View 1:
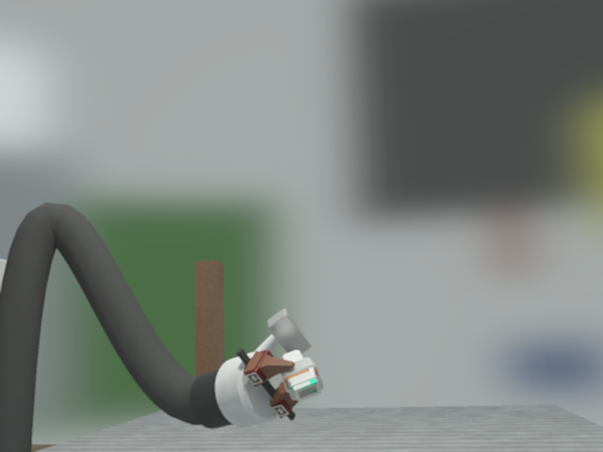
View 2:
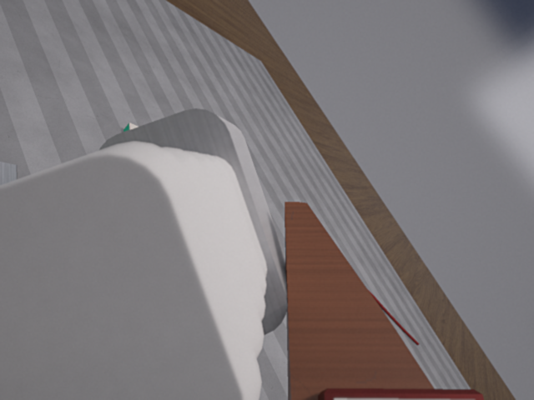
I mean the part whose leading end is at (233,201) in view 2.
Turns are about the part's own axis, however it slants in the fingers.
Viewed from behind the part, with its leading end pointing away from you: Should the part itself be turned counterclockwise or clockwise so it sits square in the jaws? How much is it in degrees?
clockwise, 18°
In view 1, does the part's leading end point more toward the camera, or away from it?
toward
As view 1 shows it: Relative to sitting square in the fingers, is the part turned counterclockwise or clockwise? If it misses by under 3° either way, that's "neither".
clockwise
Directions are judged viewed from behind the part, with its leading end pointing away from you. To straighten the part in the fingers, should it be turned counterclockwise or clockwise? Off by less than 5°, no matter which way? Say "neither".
clockwise
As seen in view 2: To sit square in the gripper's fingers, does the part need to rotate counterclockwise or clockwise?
clockwise
